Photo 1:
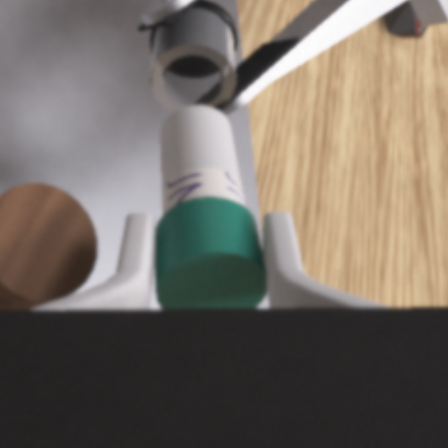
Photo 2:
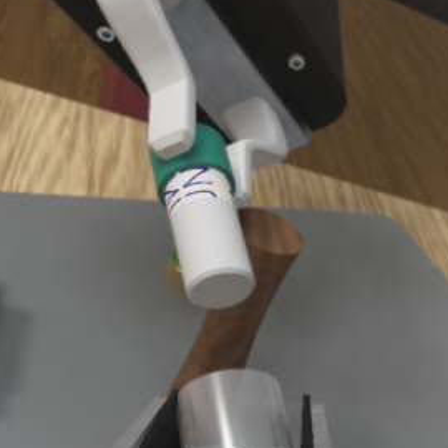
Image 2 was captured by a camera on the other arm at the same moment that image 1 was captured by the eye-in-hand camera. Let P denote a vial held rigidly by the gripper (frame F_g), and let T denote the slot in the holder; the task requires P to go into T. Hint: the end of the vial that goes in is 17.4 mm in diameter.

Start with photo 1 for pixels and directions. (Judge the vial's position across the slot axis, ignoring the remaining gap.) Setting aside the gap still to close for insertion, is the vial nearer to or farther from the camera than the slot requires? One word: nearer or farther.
nearer
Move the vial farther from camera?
Yes
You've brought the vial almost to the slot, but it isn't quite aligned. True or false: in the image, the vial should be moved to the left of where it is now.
True
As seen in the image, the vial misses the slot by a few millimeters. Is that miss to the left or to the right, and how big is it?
To the right, 0.9 mm
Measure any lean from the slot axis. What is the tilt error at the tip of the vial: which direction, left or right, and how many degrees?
Left, 4.5°
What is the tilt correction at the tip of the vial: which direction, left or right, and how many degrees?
Right, 4.5°
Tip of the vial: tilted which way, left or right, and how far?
4.5° to the left
